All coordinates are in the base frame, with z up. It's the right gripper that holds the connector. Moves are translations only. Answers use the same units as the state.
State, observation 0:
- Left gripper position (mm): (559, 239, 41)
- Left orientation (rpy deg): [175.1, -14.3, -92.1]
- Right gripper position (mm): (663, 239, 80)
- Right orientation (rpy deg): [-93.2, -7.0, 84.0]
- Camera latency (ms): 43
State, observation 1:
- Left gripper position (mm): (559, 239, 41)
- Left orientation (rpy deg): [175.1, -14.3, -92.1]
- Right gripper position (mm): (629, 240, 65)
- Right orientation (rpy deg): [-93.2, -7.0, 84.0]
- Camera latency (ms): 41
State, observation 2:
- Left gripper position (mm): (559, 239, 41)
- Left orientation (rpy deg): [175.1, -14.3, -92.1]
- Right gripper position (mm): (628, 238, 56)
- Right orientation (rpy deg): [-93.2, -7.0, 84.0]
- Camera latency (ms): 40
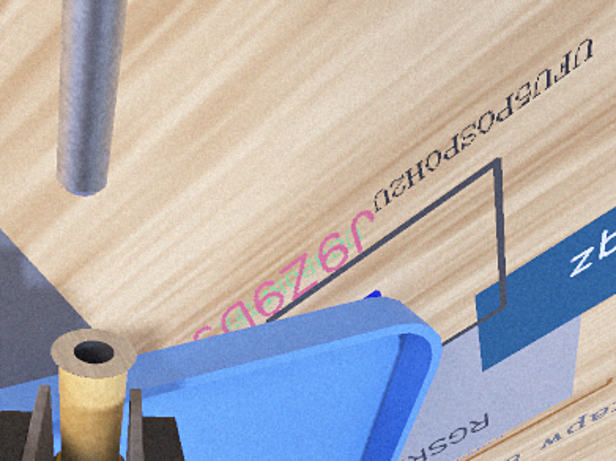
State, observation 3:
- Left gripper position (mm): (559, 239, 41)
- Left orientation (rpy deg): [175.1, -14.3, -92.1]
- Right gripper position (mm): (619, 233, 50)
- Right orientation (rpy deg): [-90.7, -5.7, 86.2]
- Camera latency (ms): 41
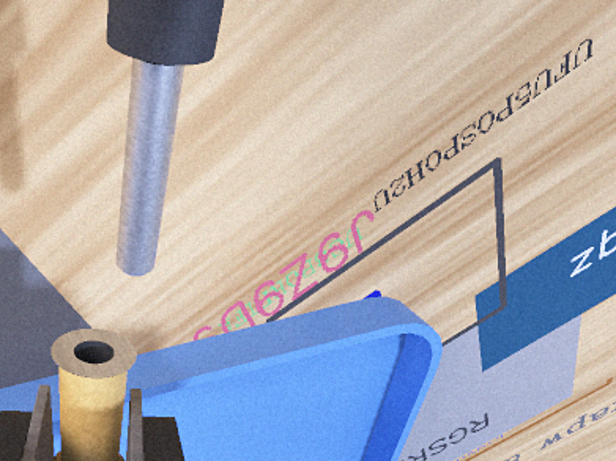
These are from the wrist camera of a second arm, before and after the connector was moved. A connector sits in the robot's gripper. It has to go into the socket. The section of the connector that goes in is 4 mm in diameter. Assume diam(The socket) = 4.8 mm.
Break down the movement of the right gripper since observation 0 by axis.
(-44, -6, -30)
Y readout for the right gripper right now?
233
